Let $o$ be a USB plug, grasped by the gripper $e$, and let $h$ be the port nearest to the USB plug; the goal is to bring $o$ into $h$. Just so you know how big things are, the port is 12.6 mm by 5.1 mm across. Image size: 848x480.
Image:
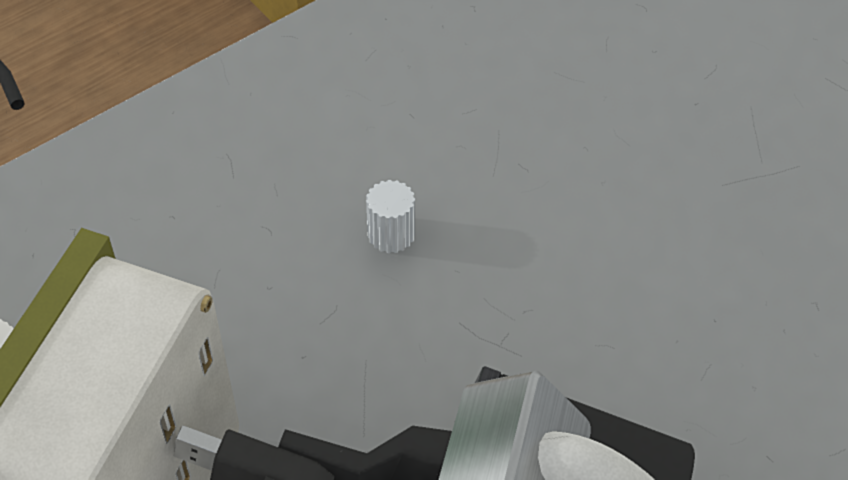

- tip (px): x=177, y=440
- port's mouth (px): x=168, y=424
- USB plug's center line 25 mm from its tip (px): x=261, y=472
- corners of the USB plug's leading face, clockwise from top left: x=182, y=424, x=179, y=443, x=173, y=456, x=175, y=438
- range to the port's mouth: 38.2 cm
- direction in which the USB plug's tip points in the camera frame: [-0.94, -0.35, 0.00]
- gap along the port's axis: 2 mm
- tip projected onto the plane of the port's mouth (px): x=170, y=438

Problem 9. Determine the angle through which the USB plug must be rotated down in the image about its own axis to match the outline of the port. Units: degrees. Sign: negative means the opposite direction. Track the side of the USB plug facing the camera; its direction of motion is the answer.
2

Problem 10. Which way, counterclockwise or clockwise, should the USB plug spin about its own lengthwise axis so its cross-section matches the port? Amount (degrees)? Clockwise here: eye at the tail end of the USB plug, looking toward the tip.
counterclockwise, 2 degrees

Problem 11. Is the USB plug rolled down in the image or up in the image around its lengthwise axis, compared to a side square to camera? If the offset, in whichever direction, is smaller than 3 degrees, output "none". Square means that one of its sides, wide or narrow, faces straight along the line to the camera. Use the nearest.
up

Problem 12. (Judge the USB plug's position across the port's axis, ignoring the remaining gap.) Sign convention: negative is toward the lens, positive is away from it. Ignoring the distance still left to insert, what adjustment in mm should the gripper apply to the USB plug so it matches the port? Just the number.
-6

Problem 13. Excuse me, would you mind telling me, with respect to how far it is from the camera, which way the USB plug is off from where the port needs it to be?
Too far from the camera

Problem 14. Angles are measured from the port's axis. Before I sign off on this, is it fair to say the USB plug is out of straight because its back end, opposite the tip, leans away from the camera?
Yes

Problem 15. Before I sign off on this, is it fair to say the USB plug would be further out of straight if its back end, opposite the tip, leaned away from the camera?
Yes
